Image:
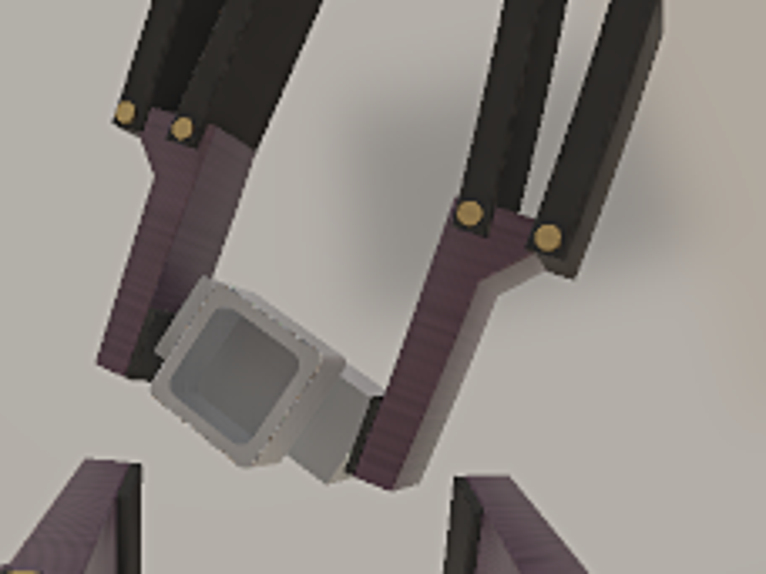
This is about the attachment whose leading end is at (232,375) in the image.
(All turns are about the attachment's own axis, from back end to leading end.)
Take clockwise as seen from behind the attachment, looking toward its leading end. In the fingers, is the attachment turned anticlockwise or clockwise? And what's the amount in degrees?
anticlockwise, 14°

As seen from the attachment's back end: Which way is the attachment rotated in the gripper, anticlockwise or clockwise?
anticlockwise

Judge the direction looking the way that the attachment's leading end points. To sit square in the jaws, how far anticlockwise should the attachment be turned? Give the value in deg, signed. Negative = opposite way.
-14
